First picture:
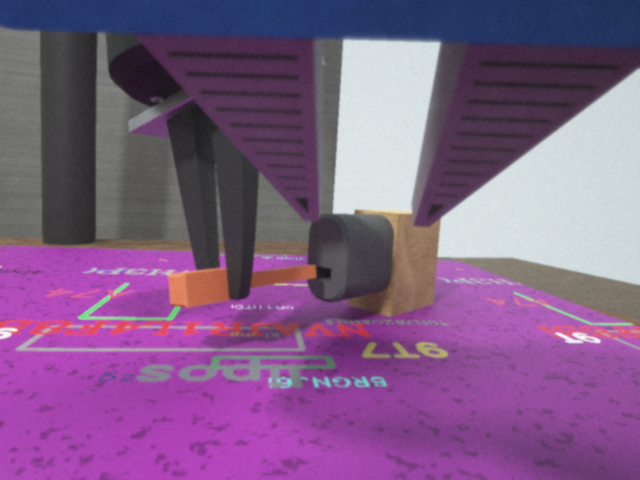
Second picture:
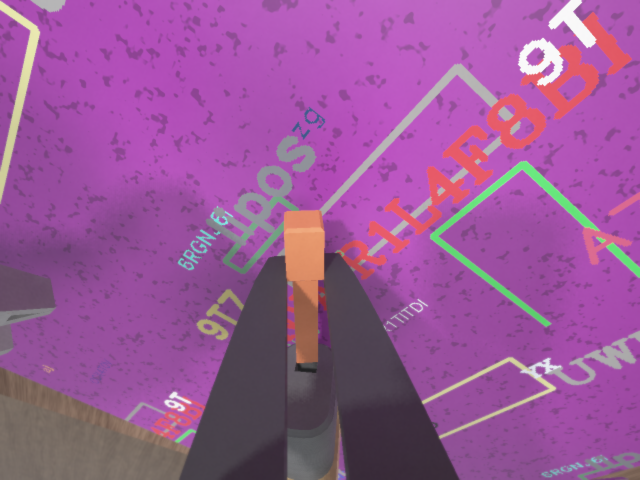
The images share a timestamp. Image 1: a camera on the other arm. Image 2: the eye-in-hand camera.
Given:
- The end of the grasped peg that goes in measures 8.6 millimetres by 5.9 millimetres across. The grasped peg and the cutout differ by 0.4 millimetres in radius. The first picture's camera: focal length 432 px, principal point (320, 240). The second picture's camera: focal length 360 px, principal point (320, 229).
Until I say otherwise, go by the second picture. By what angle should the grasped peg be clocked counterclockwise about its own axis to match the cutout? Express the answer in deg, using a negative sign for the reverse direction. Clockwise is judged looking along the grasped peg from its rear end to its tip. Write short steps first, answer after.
Across its tip, its midline runs from (296, 357) to (317, 356)
Matched to the cutout, that would run from (296, 355) to (317, 357)
So it's rolled about 10° counterclockwise
Final answer: -10

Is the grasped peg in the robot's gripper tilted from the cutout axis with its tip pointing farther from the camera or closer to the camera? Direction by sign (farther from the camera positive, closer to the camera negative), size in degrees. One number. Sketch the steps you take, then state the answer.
If it were straight, the grasped peg would be seen about 36° from end-on
It's seen about 37° from end-on
Its rear end leans 37 - 36 = 1° farther from the camera, so its tip points closer to the camera
Final answer: -1

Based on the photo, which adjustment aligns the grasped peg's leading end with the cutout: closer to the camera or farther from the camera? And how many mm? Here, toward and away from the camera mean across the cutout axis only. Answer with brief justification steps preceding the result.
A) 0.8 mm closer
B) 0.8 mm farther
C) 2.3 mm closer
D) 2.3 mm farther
The second picture: tip at (307, 356), cutout at (306, 365)
The first picture: tip at (309, 271), cutout at (323, 274)
Let g be the gap along the axis, d the offset away from the second picture's camera, and s the offset to the right in the second picture
s ≈ 0.5 mm
In the second picture it looks 3.2 mm out along the axis: 0.57 g + 0.82 d = 3.2
In the first picture it looks -2.3 mm across the axis (down is positive): 1.0 d - 0.08 s = -2.3
Solving: g = 8.9 mm, d = -2.3 mm
Final answer: D

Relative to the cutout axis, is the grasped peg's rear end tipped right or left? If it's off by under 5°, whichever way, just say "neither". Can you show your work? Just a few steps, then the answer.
Tip at (307, 356)
50 mm back along its center line: (304, 262)
If it were straight, that would be at (301, 263)
The difference has a component of 3.5 px right
At about 2.99 px/mm, that's 3.5 / 2.99 = 1.2 mm
Its rear end leans asin(1.2 / 50) = 1° that way, so its tip points left
Final answer: neither
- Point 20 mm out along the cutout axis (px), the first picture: (293, 278)
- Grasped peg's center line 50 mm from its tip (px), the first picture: (217, 284)
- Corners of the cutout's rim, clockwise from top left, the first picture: (317, 265), (331, 268), (330, 282), (316, 279)
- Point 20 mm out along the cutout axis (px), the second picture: (304, 334)
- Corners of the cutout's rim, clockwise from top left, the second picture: (297, 357), (318, 359), (316, 373), (294, 371)
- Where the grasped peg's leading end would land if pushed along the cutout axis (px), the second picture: (307, 369)
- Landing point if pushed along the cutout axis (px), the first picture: (322, 269)

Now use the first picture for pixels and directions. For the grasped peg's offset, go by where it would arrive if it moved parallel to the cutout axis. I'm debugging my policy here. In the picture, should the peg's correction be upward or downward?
Downward
